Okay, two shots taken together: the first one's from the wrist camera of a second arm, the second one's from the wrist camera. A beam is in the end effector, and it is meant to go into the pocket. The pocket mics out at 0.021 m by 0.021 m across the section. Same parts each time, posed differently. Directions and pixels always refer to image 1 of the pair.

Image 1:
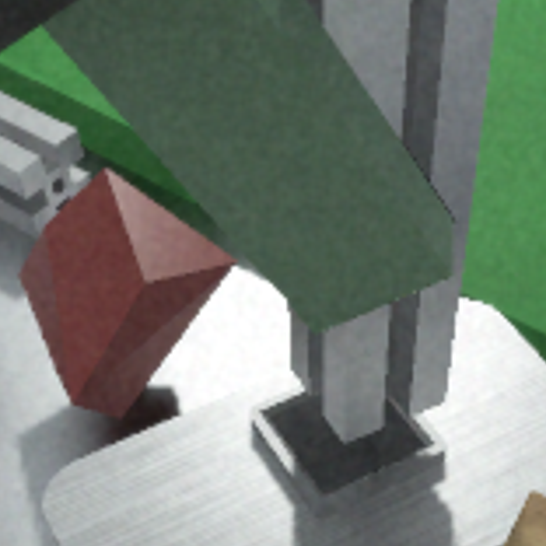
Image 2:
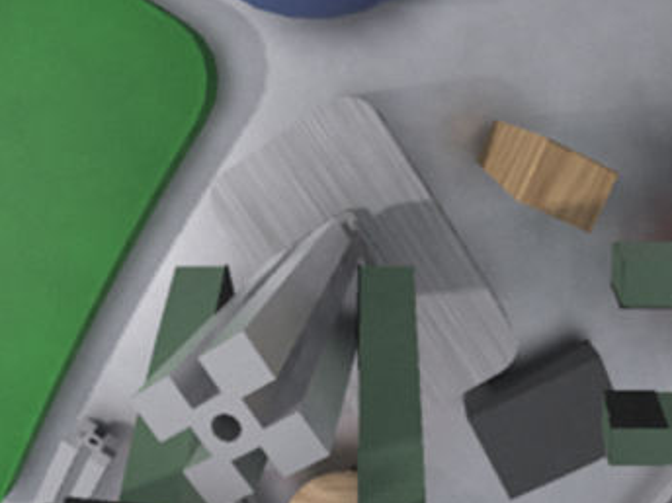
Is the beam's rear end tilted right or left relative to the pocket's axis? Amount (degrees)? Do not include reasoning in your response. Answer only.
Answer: Right, 3.2°

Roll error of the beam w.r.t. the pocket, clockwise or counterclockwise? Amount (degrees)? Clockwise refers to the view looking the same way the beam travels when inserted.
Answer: Clockwise, 1.0°

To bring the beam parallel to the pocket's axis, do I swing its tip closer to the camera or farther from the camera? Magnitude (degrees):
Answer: Farther, 1.7°

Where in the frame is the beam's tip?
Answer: (366, 385)

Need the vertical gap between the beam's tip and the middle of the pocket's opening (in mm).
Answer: 8.2 mm

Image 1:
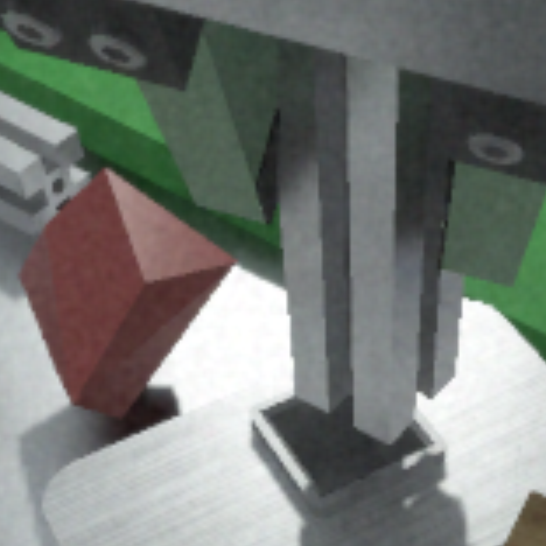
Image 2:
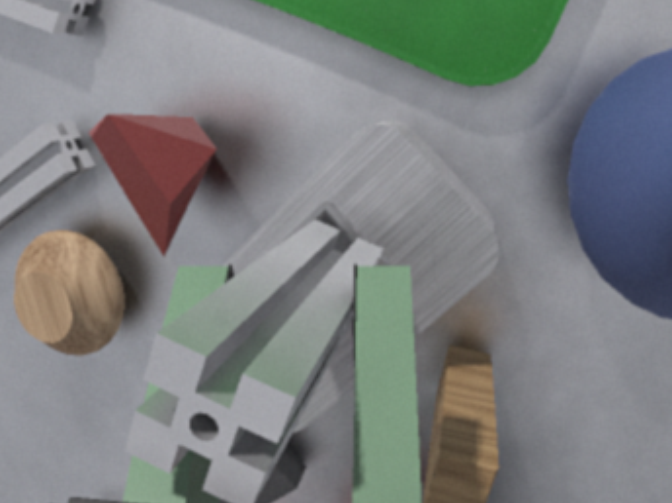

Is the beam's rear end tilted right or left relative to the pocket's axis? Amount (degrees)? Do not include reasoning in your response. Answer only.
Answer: Right, 1.1°

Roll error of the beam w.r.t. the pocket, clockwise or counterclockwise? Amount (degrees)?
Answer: Counterclockwise, 24.2°

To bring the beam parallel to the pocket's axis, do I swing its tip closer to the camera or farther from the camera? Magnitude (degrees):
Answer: Farther, 1.8°

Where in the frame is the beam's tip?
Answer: (375, 385)

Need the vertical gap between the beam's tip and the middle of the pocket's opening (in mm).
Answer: 9.7 mm
